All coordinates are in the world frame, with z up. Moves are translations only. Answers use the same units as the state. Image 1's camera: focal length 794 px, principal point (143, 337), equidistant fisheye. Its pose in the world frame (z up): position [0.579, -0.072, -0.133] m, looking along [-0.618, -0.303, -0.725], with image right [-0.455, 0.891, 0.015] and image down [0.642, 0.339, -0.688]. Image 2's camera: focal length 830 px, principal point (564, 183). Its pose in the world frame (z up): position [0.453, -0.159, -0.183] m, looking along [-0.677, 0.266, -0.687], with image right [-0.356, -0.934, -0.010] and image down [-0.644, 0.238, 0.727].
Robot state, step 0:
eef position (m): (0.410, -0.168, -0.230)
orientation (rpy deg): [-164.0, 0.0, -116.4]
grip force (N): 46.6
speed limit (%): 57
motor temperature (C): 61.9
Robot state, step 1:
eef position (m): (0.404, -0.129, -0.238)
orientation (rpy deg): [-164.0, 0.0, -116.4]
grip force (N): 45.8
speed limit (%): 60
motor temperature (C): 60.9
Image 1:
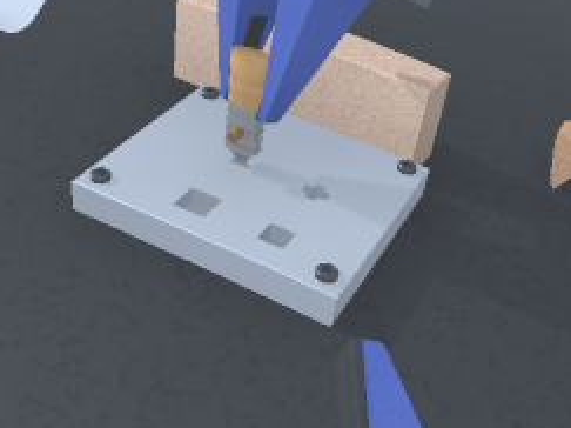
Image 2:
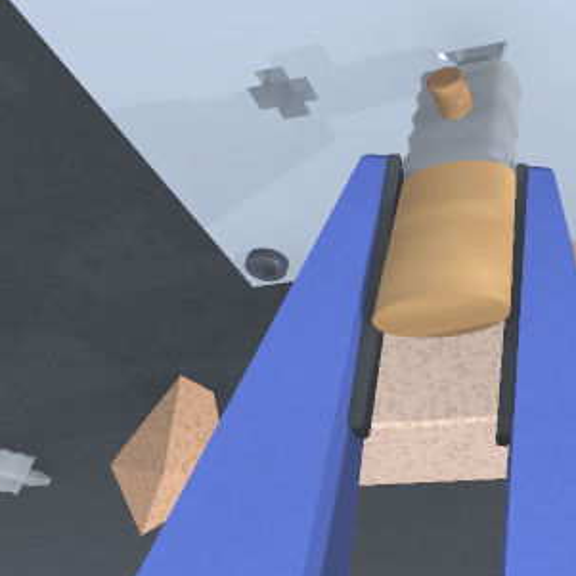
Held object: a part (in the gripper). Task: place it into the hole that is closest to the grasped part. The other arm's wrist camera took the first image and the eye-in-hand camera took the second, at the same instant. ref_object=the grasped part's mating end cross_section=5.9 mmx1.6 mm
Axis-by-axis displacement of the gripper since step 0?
(-0.006, 0.039, -0.008)
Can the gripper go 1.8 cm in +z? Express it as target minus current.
(0.000, 0.000, 0.018)
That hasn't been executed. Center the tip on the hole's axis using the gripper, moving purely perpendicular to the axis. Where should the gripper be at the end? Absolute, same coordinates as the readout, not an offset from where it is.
(0.404, -0.129, -0.238)
